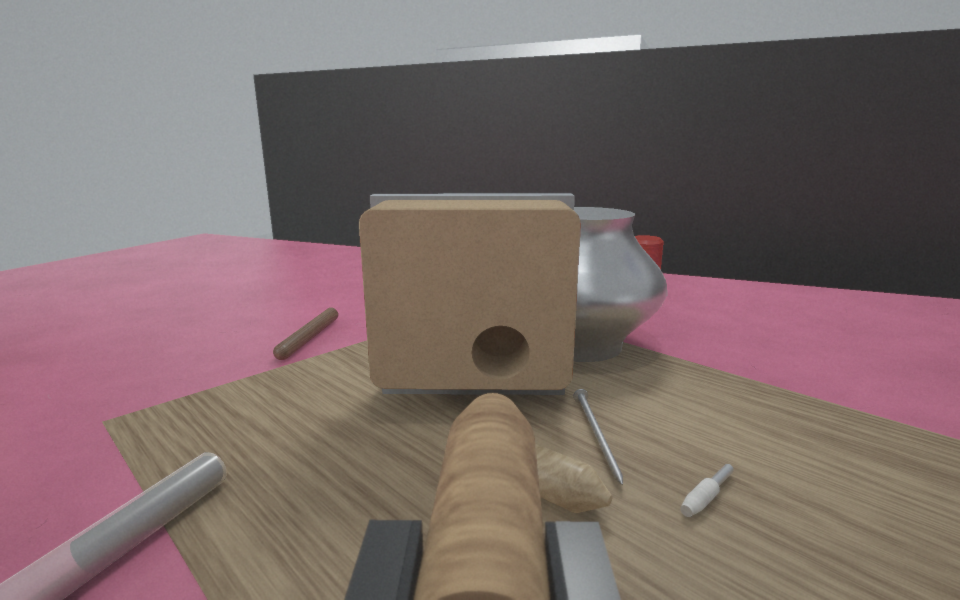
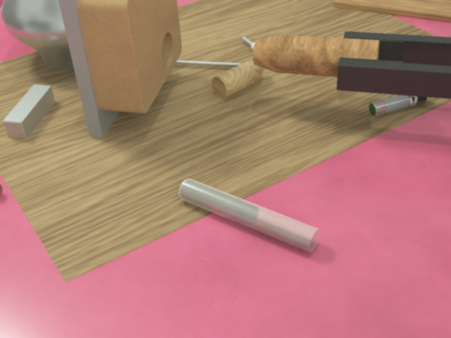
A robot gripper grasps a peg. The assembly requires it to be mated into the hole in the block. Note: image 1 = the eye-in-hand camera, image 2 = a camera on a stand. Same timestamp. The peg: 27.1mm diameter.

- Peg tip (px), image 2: (255, 52)
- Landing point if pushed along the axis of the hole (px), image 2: (165, 46)
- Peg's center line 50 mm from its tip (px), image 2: (324, 56)
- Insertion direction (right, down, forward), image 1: [0.02, -0.29, 0.96]
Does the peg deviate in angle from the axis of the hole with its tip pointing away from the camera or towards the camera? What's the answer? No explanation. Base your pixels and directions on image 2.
Away
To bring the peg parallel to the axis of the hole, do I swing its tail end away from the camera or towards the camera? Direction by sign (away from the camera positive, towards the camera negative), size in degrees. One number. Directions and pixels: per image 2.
+2.3
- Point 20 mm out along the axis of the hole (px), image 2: (192, 52)
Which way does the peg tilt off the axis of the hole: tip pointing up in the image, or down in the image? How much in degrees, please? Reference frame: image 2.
Down, 0.1°
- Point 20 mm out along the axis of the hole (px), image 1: (501, 370)
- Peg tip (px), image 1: (492, 416)
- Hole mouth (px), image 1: (500, 352)
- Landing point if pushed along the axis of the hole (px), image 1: (491, 341)
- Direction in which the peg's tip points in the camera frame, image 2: [-0.96, -0.11, 0.26]
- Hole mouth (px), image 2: (167, 50)
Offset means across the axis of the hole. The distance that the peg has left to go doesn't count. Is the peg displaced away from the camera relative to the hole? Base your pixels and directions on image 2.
No
